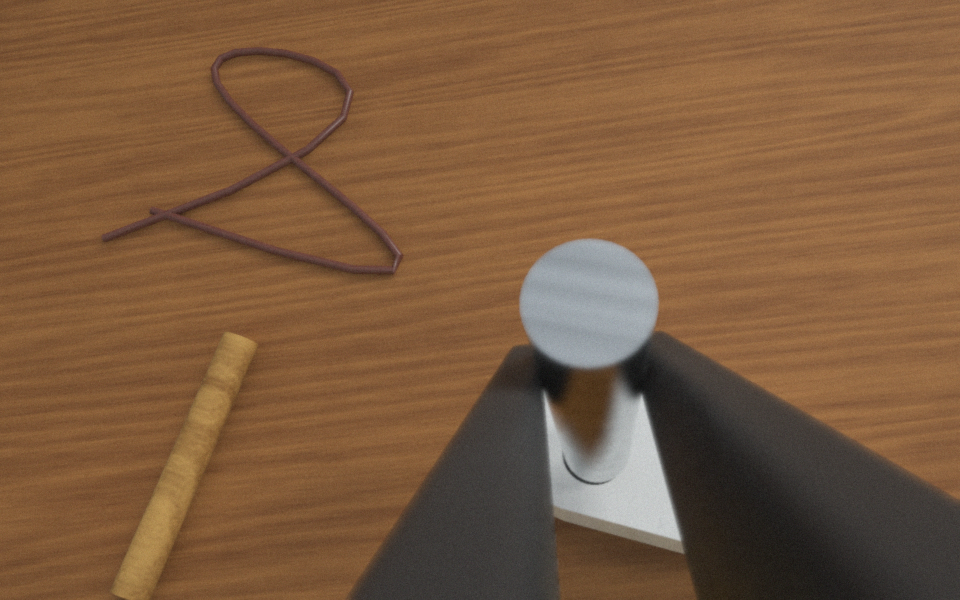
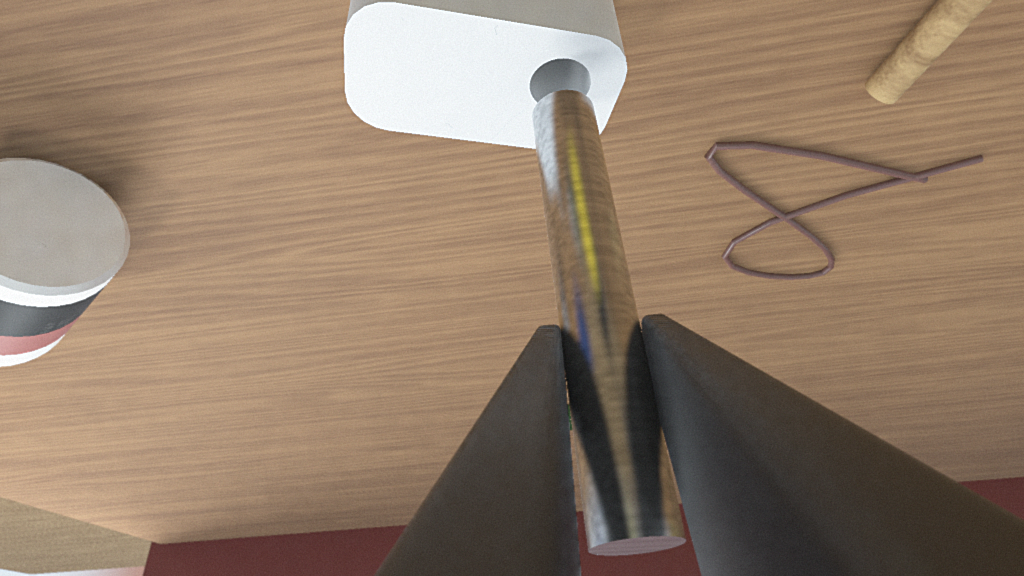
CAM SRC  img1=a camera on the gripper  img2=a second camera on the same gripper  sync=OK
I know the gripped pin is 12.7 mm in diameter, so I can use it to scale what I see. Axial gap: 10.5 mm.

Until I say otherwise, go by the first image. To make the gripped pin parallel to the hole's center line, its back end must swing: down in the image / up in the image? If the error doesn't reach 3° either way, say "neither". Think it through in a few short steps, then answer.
Tip at (596, 449)
50 mm back along its center line: (592, 385)
If it were straight, that would be at (605, 389)
The difference has a component of 4.3 px up in the image
At about 7.44 px/mm, that's 4.3 / 7.44 = 0.6 mm
Its back end leans asin(0.6 / 50) = 1° that way, so its tip points down in the image
Answer: neither
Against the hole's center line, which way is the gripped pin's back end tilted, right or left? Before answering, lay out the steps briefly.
Tip at (596, 449)
50 mm back along its center line: (592, 385)
If it were straight, that would be at (605, 389)
The difference has a component of 12.4 px left
At about 7.67 px/mm, that's 12.4 / 7.67 = 1.6 mm
Its back end leans asin(1.6 / 50) = 2° that way, so its tip points right
Answer: left
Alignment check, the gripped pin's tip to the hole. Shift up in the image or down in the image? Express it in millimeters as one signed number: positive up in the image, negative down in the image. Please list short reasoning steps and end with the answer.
Tip at (596, 449), hole at (593, 452)
Gap along the axis ≈ 10.5 mm
Pushed straight in, it lands at (595, 457)
Its miss has a component of 4.4 px down in the image
Scale that way ≈ 4.87 px/mm
Offset = 4.4 / 4.87 = 0.9 mm
Answer: 0.9
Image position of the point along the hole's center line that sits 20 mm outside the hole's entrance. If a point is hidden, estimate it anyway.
(595, 436)
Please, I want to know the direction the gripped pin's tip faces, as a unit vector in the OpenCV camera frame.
[0.15, 0.35, 0.92]
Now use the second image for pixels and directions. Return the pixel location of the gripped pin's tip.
(563, 115)
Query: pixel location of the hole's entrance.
(560, 84)
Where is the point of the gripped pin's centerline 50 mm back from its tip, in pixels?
(600, 332)
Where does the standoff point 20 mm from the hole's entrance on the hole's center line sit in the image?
(568, 151)
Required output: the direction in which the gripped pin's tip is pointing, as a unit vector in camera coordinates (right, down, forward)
[-0.07, -0.84, 0.54]
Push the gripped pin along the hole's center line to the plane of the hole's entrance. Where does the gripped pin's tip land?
(558, 81)
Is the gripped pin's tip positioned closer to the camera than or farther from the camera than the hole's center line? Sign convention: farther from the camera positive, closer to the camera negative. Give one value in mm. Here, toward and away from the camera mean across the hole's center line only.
-0.9
